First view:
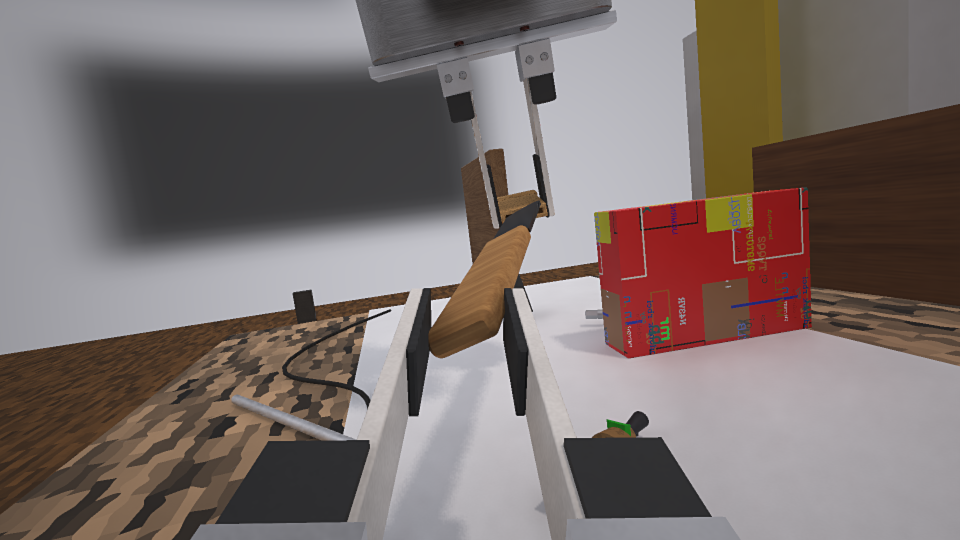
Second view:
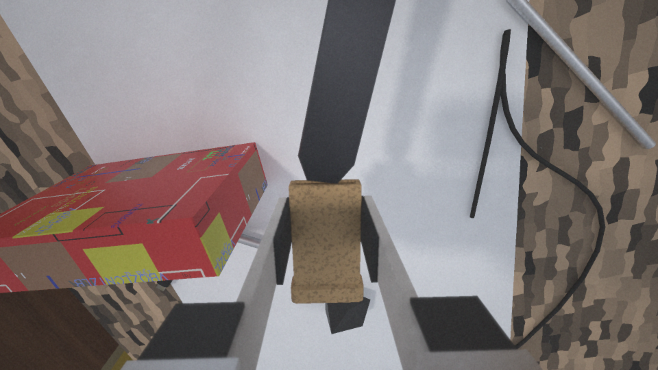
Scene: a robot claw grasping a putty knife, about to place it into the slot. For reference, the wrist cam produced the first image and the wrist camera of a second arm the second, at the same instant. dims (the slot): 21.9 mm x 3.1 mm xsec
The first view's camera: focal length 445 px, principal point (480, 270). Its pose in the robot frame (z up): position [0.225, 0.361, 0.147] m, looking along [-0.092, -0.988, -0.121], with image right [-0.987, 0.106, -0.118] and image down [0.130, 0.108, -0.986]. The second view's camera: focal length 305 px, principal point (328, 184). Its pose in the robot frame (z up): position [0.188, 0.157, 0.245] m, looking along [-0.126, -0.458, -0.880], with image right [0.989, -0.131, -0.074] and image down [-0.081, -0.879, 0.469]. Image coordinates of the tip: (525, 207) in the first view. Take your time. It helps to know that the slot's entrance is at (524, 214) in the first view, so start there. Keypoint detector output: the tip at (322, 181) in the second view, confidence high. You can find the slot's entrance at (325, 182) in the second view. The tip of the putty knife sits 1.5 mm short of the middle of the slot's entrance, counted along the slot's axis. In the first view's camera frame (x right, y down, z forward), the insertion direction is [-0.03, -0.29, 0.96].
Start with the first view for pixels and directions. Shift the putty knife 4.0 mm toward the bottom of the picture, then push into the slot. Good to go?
No. Swing the putty knife's back end 13° to the right and 3° toward the top of the picture, pivoting on its tip. Turn it 18° clockwise, as seen from its back end. Then make that move, and push it straight in.

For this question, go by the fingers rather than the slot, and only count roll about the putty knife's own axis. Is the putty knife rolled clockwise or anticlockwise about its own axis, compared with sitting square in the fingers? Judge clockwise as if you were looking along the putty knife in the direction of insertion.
anticlockwise
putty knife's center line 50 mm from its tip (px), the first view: (513, 230)
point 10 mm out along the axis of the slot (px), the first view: (526, 217)
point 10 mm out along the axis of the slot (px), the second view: (324, 156)
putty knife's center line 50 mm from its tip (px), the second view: (355, 32)
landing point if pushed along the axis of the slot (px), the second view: (322, 185)
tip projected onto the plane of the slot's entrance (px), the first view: (524, 207)
